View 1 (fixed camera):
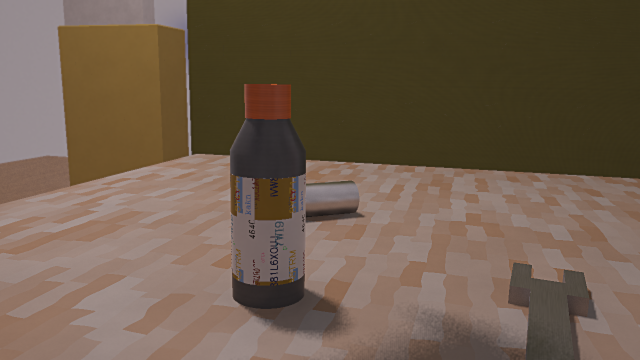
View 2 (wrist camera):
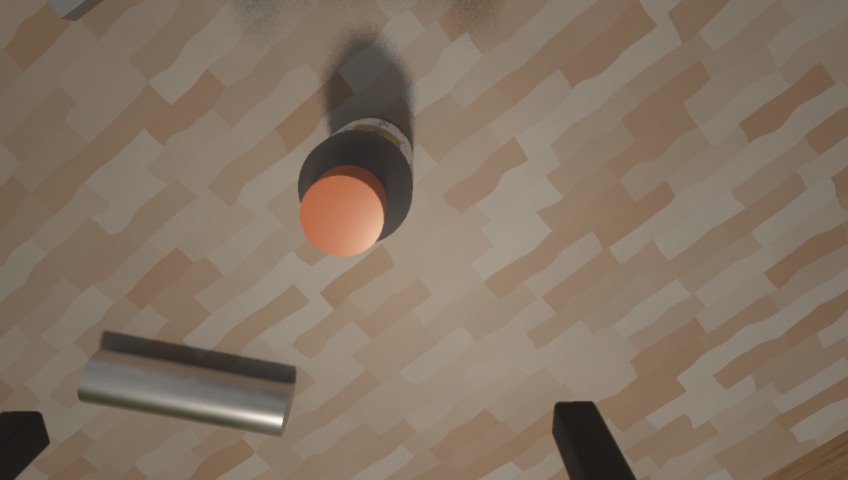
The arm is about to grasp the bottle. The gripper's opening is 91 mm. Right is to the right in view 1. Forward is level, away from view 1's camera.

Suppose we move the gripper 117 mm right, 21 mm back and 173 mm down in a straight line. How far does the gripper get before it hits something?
All the way
